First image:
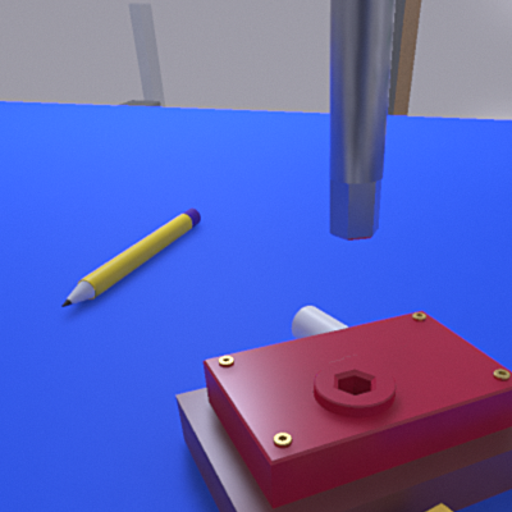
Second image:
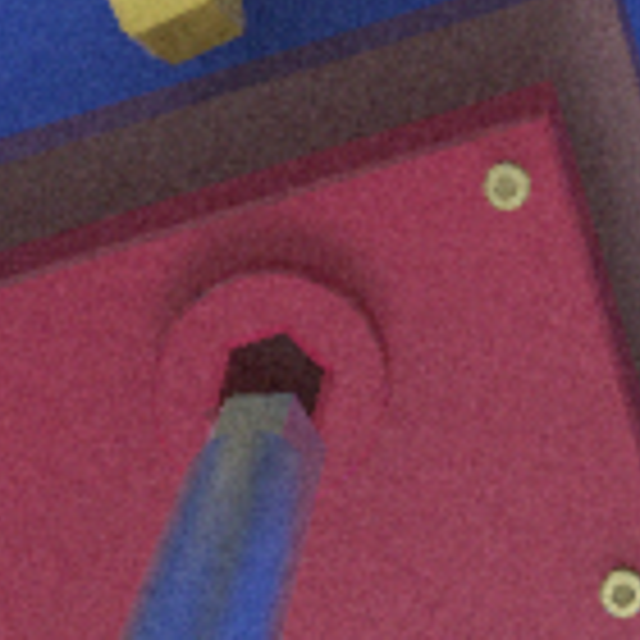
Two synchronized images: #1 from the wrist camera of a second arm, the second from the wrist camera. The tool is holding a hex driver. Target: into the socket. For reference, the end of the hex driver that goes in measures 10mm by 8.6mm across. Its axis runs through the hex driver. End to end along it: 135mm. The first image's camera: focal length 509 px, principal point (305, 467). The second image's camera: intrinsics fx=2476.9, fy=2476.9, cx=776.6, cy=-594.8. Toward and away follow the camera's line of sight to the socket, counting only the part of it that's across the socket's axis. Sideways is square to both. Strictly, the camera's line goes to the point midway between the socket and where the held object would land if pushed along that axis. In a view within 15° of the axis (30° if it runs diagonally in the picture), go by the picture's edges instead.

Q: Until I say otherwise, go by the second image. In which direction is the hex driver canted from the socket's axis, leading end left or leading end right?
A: Left

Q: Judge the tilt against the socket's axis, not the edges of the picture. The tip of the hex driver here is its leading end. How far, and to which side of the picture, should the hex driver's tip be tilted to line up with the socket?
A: 2° to the right

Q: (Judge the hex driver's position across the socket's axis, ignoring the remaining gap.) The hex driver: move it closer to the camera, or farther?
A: Farther

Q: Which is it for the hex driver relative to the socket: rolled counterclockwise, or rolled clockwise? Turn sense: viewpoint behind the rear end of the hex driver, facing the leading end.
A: Clockwise
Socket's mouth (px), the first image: (355, 382)
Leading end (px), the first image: (354, 233)
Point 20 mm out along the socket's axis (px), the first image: (361, 310)
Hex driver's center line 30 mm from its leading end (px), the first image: (361, 34)
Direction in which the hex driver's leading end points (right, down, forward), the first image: [0.03, 0.74, 0.67]
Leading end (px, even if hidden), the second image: (262, 449)
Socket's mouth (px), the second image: (268, 390)
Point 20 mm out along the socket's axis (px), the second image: (233, 467)
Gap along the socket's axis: 40 mm
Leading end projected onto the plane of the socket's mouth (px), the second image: (328, 299)
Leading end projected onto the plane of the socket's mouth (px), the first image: (341, 401)

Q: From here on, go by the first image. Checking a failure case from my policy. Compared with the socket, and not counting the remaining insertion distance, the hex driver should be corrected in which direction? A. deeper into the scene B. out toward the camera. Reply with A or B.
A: A

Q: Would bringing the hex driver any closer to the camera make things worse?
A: Yes
